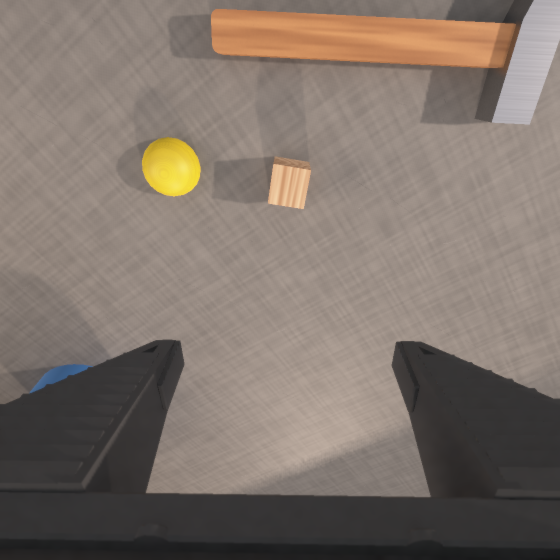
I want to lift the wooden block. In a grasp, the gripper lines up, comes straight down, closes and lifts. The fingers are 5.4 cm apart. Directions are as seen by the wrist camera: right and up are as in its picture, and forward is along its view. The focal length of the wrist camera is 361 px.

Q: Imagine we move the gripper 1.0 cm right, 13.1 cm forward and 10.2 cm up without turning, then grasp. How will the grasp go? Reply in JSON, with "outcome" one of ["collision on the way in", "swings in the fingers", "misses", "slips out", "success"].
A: {"outcome": "misses"}

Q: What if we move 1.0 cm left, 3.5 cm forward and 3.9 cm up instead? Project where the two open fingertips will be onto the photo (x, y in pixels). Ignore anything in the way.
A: (180, 222) and (332, 222)

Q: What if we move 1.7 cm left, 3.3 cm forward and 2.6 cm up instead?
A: (160, 258) and (314, 258)
